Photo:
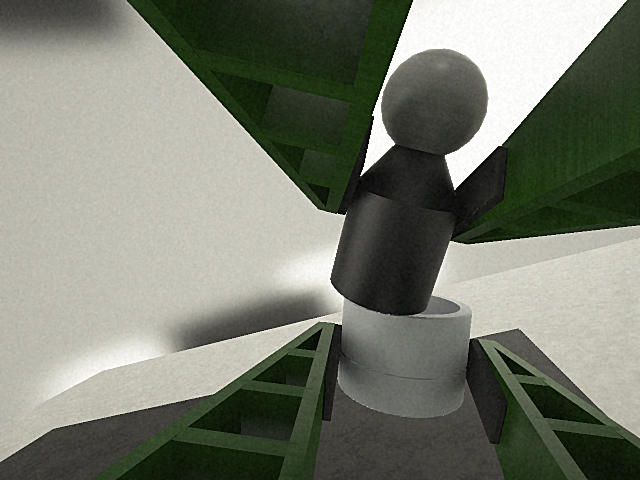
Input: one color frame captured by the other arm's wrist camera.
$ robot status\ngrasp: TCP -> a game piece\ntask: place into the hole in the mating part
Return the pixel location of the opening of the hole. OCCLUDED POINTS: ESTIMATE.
(406, 300)
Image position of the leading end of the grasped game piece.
(377, 291)
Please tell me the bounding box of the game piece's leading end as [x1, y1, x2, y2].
[331, 270, 424, 315]
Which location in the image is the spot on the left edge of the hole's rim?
(355, 294)
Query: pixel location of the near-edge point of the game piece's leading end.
(372, 310)
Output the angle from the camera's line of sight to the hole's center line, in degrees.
78 deg
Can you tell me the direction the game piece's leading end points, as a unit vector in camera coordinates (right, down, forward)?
[-0.22, 0.93, 0.30]
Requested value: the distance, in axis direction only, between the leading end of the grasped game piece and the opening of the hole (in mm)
4.9 mm
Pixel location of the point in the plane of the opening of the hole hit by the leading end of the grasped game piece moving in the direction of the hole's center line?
(376, 311)
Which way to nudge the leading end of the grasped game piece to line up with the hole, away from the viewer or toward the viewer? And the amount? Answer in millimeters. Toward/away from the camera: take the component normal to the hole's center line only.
away, 16.2 mm
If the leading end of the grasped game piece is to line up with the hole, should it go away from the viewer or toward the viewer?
away
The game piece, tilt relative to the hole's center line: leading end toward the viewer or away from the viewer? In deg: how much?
away, 11 deg
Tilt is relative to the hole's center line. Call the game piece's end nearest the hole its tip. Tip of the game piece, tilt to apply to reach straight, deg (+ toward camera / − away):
11°
